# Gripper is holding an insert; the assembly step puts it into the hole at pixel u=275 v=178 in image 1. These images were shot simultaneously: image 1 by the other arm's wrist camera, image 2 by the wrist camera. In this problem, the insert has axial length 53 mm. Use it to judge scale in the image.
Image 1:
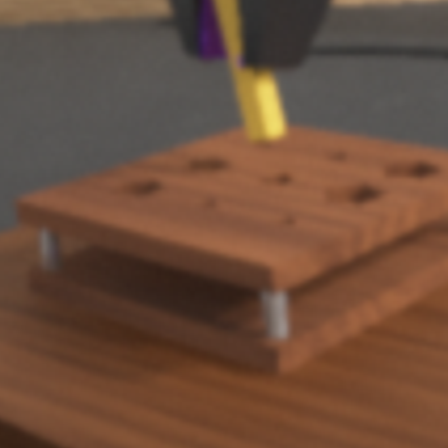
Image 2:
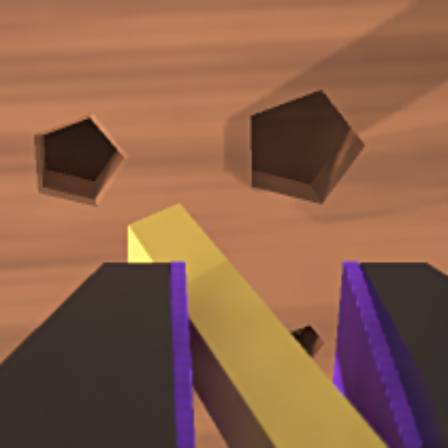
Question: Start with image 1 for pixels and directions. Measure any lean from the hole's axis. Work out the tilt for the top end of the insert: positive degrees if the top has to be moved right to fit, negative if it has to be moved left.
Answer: +9°
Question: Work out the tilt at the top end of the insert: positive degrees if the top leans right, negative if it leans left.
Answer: -9°
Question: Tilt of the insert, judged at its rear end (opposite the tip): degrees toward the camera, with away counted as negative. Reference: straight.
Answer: -9°
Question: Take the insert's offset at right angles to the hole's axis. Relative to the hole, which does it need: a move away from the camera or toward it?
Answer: toward
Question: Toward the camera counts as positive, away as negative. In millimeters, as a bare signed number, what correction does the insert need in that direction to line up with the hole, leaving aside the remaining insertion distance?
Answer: 12.1
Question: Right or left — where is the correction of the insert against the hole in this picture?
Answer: Right
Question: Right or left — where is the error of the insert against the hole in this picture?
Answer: Left
